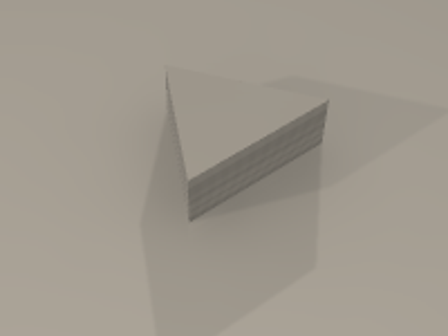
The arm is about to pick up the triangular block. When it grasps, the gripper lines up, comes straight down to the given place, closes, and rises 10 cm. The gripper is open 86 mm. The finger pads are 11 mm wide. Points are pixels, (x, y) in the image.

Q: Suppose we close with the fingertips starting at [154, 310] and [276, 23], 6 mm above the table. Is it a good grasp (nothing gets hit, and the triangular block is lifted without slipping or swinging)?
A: Yes
